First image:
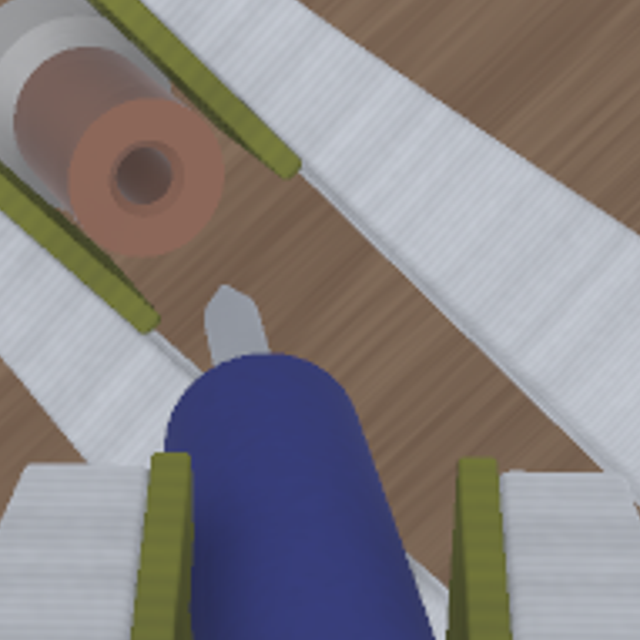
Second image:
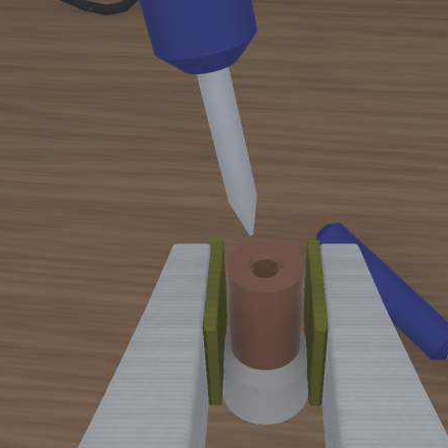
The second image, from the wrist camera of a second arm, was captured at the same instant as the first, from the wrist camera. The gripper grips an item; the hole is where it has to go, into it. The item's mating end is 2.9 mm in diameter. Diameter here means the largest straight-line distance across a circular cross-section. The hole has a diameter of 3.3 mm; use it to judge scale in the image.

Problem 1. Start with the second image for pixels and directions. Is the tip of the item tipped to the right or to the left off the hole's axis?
Right
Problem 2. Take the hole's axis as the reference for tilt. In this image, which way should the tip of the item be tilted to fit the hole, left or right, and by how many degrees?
Left, 10.6 degrees
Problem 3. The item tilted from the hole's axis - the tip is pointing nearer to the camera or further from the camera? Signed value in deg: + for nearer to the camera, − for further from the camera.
7.2
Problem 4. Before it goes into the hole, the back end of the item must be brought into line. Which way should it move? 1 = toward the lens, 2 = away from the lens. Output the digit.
1
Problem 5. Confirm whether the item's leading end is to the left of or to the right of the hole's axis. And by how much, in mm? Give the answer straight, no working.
1.5 mm left
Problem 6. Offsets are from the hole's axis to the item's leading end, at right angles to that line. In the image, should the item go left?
No
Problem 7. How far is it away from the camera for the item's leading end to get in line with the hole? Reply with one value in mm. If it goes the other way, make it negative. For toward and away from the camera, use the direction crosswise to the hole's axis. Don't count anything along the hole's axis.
4.2
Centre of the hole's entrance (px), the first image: (147, 178)
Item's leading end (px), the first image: (223, 288)
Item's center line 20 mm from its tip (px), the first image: (263, 445)
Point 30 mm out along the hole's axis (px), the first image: (333, 356)
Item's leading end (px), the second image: (251, 234)
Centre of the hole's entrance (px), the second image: (265, 265)
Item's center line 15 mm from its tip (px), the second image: (218, 94)
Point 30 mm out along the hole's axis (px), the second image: (265, 1)
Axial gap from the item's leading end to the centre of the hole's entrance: 8.0 mm
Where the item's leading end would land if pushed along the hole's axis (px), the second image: (252, 290)
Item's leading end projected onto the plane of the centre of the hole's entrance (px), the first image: (181, 245)
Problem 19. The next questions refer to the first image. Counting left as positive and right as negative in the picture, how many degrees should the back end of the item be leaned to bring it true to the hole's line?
-12.5°
